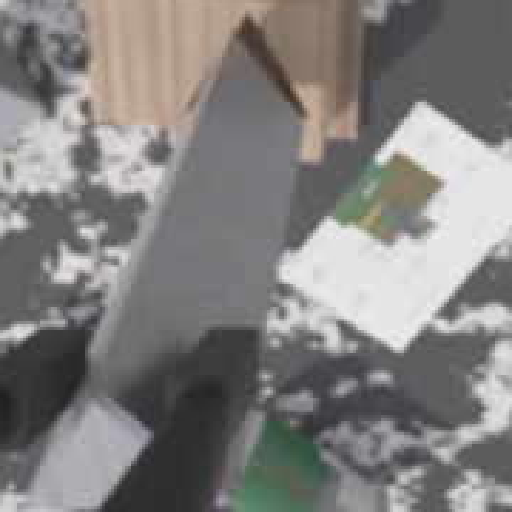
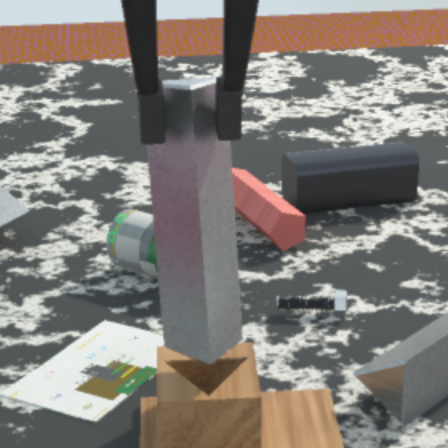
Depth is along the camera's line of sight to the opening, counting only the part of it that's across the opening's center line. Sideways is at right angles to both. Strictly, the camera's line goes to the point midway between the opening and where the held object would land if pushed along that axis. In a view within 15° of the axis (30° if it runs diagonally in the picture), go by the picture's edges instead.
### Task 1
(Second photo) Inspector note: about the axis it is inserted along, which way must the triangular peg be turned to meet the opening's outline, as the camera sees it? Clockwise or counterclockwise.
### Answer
clockwise
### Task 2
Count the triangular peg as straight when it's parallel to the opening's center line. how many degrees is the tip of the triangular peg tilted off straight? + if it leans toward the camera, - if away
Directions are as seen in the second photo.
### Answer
+10°
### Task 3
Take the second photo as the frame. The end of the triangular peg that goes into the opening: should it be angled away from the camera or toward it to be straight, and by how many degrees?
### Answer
Away from the camera, 10°
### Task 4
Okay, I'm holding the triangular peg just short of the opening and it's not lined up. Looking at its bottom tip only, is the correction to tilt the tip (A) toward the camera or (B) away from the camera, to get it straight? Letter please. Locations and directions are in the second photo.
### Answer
B
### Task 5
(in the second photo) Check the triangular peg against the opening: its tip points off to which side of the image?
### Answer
Right
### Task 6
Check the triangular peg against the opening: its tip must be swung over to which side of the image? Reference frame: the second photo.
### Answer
Left
